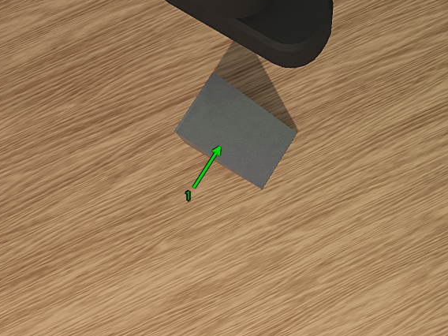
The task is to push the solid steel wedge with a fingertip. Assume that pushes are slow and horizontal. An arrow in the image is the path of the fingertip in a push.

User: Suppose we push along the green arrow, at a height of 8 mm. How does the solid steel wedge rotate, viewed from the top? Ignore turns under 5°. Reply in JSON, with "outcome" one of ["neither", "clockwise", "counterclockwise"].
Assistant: {"outcome": "neither"}

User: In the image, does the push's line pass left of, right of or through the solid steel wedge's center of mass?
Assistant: Through it

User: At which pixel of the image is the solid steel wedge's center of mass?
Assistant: [227, 127]

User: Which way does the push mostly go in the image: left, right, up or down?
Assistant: up

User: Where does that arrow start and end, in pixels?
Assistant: From [194, 186] to [219, 147]
